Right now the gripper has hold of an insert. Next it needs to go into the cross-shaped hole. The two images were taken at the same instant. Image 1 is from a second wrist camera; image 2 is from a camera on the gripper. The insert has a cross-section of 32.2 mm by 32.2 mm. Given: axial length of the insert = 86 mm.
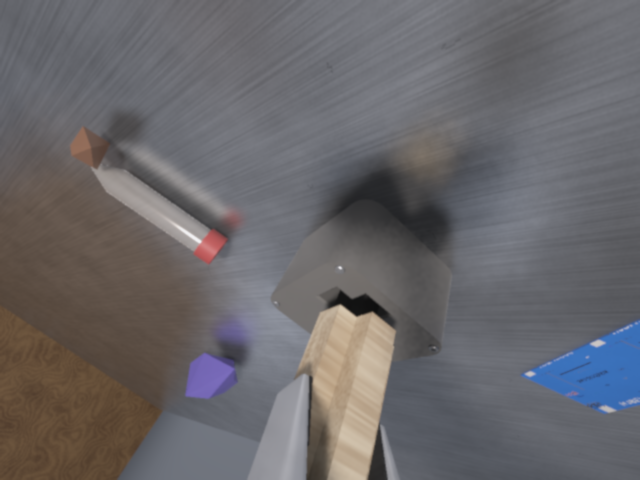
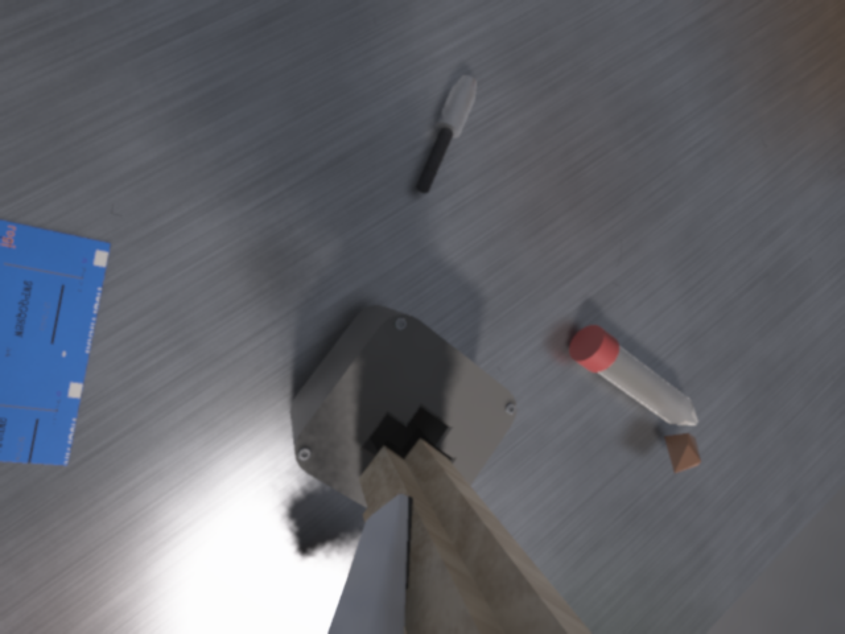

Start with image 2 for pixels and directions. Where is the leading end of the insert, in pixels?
(406, 486)
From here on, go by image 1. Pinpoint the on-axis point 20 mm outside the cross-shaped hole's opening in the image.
(339, 351)
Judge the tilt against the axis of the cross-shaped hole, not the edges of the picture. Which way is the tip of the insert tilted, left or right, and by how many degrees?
Left, 2 degrees
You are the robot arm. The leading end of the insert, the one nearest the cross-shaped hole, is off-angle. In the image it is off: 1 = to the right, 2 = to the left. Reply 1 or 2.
2
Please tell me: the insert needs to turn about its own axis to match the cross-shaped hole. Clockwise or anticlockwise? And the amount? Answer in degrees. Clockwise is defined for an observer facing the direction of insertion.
anticlockwise, 2°
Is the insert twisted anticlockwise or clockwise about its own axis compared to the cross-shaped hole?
clockwise
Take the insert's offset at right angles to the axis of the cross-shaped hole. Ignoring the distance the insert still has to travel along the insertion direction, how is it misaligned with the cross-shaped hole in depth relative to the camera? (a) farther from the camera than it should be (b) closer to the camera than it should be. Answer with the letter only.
b
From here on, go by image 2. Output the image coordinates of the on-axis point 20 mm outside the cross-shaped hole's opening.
(427, 478)
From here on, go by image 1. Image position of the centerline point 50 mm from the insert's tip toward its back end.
(318, 459)
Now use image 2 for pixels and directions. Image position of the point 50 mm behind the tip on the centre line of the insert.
(457, 583)
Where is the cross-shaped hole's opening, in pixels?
(410, 453)
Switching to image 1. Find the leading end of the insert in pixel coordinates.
(357, 329)
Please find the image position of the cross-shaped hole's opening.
(353, 313)
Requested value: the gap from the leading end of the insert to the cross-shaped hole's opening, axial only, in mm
10.7 mm
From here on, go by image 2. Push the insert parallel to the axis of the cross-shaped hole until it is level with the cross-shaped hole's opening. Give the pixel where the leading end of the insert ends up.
(398, 472)
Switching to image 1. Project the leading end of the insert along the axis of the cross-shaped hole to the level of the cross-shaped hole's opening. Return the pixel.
(364, 309)
